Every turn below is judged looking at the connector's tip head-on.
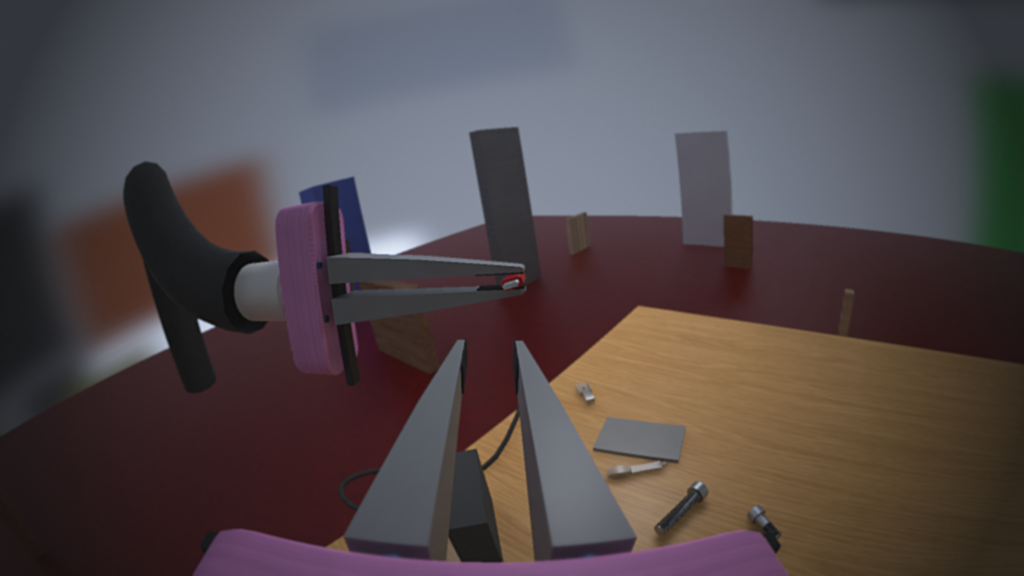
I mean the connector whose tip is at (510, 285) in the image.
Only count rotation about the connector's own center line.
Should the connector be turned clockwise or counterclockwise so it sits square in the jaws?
clockwise
